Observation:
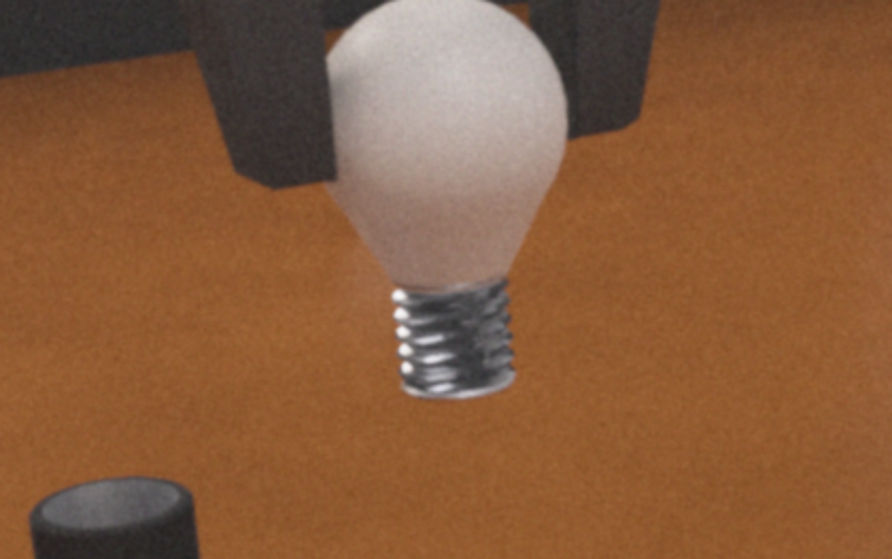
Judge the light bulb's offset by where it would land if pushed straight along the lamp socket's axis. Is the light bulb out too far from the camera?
Yes

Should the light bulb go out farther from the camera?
No

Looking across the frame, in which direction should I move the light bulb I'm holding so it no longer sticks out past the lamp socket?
To the left.

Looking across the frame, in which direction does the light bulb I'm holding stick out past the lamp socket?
To the right.
